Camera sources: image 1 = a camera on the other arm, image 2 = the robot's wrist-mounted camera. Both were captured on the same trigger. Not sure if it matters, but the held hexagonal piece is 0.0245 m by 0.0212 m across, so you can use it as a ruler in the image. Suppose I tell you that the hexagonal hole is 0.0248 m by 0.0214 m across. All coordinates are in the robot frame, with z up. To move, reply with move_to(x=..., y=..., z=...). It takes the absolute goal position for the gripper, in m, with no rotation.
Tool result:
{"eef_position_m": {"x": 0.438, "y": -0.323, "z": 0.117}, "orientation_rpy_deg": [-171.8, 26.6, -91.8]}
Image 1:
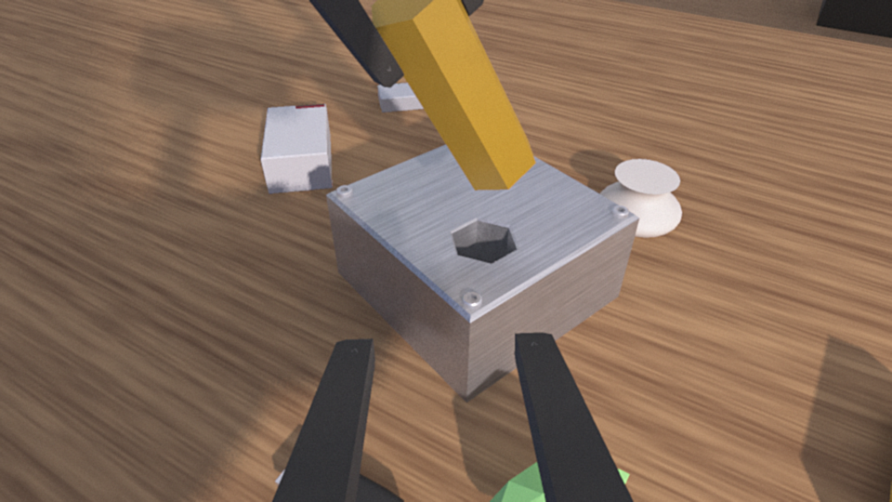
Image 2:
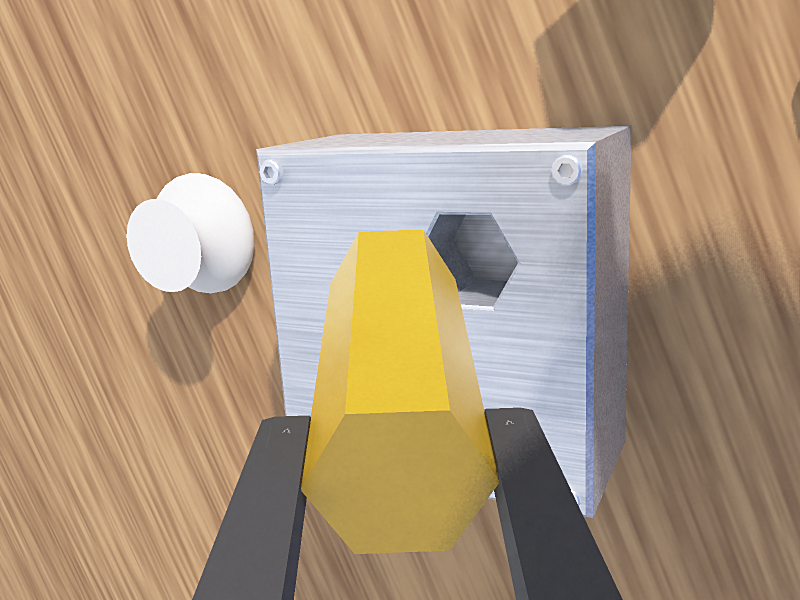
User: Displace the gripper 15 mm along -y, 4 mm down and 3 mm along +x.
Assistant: move_to(x=0.441, y=-0.338, z=0.113)
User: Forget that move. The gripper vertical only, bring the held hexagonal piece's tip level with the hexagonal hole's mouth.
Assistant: move_to(x=0.438, y=-0.323, z=0.085)
